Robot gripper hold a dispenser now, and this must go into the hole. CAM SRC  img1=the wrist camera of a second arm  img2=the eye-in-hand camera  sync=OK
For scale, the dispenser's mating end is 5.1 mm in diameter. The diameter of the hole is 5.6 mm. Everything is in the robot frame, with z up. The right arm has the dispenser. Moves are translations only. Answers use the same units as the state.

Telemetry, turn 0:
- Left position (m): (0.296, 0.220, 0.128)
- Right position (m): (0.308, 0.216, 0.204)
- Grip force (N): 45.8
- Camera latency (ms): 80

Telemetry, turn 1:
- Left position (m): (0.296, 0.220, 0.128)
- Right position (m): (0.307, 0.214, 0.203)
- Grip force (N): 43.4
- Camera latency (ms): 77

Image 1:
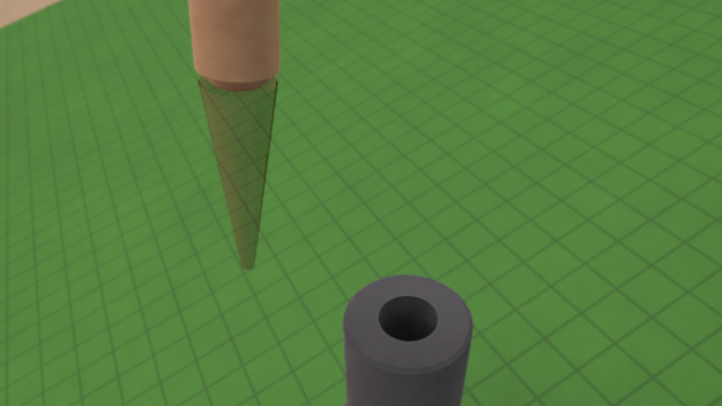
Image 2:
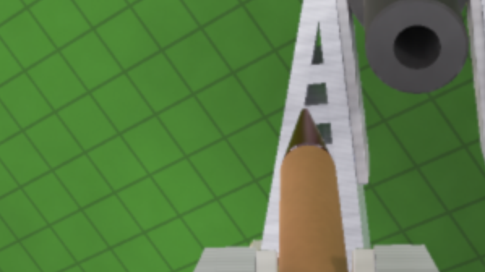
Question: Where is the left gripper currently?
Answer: (0.296, 0.220, 0.128)

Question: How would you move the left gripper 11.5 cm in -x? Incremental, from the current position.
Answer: (-0.115, 0.000, 0.000)
